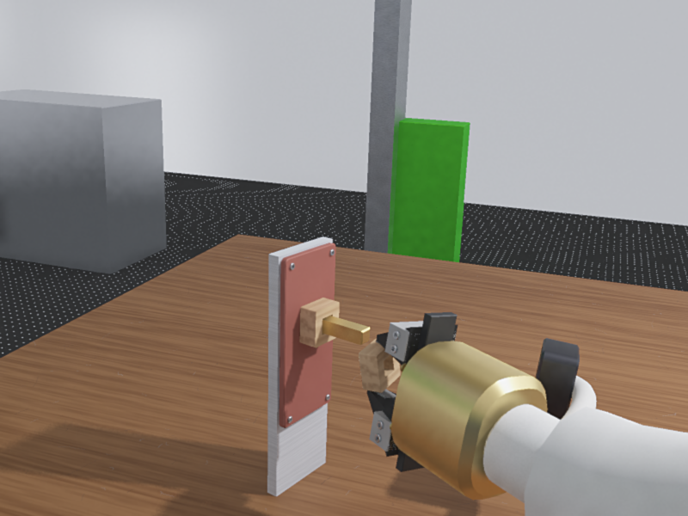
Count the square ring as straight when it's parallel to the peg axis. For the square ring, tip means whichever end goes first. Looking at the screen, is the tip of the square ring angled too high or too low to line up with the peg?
Too low
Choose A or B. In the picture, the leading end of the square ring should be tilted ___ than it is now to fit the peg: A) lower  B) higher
B
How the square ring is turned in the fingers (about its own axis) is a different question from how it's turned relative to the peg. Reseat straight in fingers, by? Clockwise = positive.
+15°
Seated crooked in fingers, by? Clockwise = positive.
-15°
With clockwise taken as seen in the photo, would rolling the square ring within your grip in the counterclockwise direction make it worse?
Yes
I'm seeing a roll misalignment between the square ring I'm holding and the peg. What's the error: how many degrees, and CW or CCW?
6° CCW
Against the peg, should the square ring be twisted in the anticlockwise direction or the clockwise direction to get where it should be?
clockwise
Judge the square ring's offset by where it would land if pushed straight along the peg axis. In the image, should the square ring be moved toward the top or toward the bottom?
Top
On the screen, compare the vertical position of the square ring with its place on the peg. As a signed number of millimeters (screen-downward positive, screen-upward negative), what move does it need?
-14.5 mm
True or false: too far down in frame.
True
